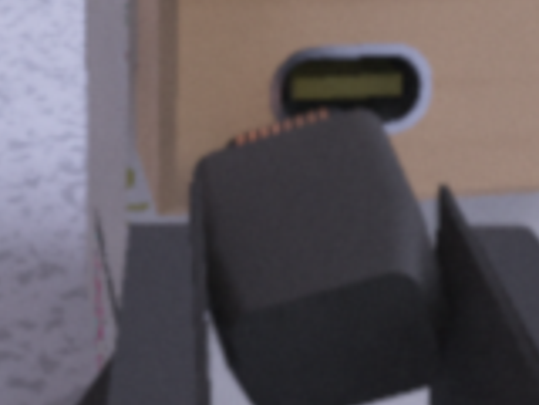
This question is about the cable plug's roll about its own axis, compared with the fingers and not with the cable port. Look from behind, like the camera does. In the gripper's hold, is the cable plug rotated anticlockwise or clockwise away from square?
It's rotated anticlockwise by 17 degrees.
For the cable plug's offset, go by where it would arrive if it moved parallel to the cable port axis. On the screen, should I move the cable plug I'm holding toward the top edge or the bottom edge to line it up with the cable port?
top
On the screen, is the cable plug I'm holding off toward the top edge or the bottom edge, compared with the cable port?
bottom
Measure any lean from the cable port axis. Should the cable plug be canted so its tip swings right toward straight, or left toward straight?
Left
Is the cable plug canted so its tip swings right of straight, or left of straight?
Right
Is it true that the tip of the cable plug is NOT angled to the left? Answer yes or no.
yes
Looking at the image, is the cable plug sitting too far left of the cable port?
Yes
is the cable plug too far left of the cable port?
yes
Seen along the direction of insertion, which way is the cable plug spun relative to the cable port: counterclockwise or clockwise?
It's spun counterclockwise.
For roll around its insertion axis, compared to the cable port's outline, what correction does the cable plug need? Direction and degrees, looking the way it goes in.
Clockwise 17°
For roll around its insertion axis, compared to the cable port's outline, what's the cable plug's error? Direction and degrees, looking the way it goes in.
Counterclockwise 17°
